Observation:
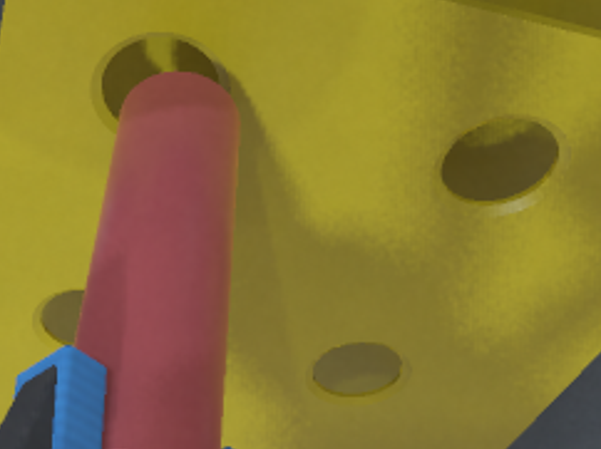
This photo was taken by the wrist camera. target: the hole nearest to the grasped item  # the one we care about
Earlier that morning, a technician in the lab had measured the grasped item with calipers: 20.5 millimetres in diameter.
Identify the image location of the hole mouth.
[160, 93]
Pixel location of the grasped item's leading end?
[180, 117]
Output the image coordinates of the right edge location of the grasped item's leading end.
[228, 120]
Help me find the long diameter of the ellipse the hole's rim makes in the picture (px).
118 px
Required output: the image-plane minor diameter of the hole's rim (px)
98 px
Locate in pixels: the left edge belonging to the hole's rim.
[100, 92]
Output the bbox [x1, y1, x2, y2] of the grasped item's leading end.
[132, 75, 228, 157]
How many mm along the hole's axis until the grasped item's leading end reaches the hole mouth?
6.2 mm
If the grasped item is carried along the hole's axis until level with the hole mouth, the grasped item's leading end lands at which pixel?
[180, 95]
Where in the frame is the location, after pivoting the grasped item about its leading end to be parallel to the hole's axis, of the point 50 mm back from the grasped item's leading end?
[177, 343]
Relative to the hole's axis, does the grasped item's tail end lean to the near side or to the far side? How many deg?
Near side, 3°
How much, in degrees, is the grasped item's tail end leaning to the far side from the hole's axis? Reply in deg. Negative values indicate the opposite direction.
-3
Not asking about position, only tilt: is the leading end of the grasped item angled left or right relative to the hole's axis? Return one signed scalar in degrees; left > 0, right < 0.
-4
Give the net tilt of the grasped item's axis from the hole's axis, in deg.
5°
